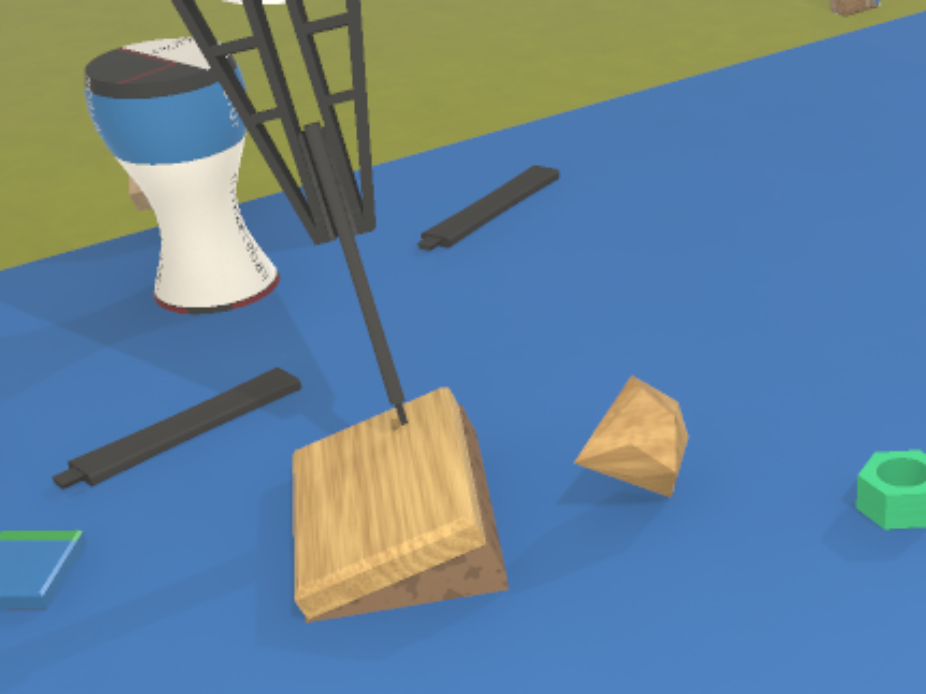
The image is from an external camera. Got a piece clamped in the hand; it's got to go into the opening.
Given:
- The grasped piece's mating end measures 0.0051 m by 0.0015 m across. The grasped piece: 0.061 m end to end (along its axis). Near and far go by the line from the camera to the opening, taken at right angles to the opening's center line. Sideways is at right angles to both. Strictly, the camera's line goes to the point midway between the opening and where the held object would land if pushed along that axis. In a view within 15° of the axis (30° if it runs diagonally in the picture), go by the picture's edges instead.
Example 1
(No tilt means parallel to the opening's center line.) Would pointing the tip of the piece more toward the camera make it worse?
Yes
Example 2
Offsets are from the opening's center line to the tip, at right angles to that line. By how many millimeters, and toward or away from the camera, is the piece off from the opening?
3.8 mm toward the camera.
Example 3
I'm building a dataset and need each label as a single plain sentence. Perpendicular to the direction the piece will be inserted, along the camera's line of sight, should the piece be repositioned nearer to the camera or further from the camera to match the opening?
It should be repositioned further from the camera.
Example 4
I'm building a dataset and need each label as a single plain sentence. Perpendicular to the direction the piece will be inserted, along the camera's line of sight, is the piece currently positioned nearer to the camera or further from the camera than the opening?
It is positioned nearer to the camera.
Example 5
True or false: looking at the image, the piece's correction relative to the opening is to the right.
False
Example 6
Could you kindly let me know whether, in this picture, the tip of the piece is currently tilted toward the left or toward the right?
The tip is tilted toward the left.
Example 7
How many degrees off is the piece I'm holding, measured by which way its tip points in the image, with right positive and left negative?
-12°
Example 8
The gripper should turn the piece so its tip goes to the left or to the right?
So the tip goes to the right.
